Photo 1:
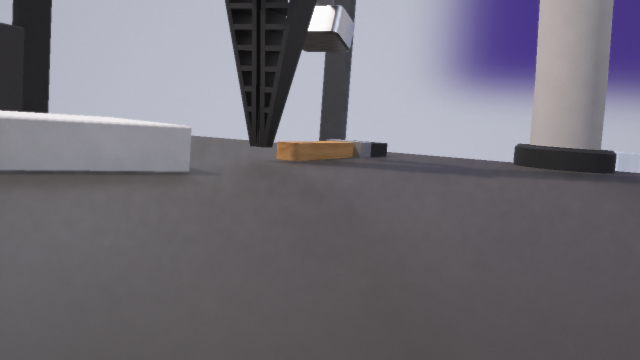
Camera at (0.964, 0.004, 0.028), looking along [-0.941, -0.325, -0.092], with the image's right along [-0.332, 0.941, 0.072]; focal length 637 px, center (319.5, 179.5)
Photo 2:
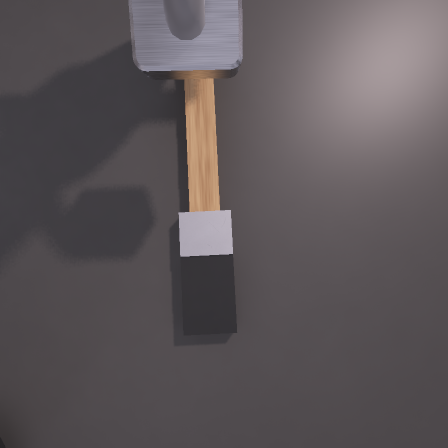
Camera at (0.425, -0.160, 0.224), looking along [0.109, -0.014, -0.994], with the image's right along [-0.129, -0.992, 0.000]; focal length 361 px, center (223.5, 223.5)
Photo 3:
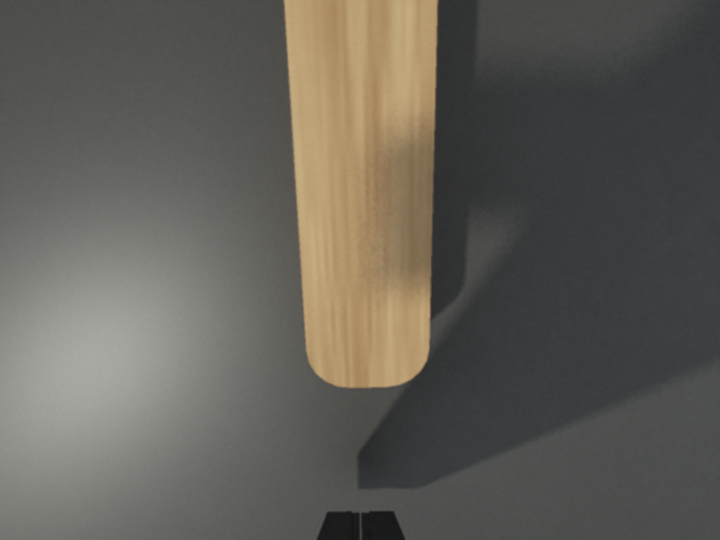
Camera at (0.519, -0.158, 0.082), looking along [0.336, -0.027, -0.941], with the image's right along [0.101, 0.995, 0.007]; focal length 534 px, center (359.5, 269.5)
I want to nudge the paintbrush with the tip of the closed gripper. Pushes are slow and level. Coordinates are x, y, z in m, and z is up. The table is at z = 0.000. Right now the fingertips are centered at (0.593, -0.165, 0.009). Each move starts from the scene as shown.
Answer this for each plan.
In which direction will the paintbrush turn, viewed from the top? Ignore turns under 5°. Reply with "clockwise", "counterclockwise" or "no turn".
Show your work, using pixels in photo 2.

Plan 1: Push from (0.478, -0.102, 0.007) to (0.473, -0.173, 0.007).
Center of mass: (204, 201)
Path: (119, 188) to (235, 182)
Looking along the push, its line passes 0.011 m left of the center of mass.
Pushing on the left turns it clockwise.
Answer: clockwise

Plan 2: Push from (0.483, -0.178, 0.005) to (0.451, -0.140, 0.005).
Center of mass: (204, 201)
Path: (240, 166) to (185, 225)
Looking along the push, its line passes 0.001 m left of the center of mass.
That leaves almost no lever to turn it.
Answer: no turn

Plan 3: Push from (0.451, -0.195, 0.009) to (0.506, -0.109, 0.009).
Center of mass: (204, 201)
Path: (275, 212) to (125, 142)
Looking along the push, its line passes 0.012 m right of the center of mass.
Pushing on the right turns it counterclockwise.
Answer: counterclockwise

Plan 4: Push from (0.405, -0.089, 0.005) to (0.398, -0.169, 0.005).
Center of mass: (204, 201)
Path: (110, 312) to (245, 305)
Looking along the push, its line passes 0.064 m right of the center of mass.
Pushing on the right turns it counterclockwise.
Answer: counterclockwise

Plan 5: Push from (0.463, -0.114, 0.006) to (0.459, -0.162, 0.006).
Center of mass: (204, 201)
Path: (141, 211) to (220, 207)
Looking along the push, its line passes 0.004 m right of the center of mass.
The fingertip meets that side 40° from head-on, so it slides along it, and the force ends up right of the center of mass.
That turns it counterclockwise.
Answer: counterclockwise

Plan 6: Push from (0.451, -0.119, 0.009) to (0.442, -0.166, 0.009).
Center of mass: (204, 201)
Path: (150, 228) to (229, 233)
Looking along the push, its line passes 0.019 m right of the center of mass.
Pushing on the right turns it counterclockwise.
Answer: counterclockwise
